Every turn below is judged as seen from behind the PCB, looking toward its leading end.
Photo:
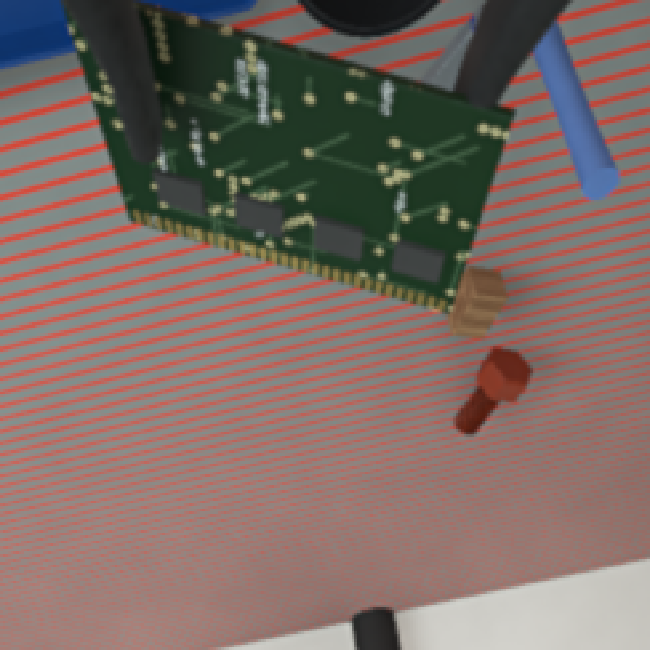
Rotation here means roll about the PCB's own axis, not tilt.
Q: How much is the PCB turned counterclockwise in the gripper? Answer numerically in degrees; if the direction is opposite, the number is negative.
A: -15

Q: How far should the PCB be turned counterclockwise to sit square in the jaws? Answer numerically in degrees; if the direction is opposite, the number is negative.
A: +15
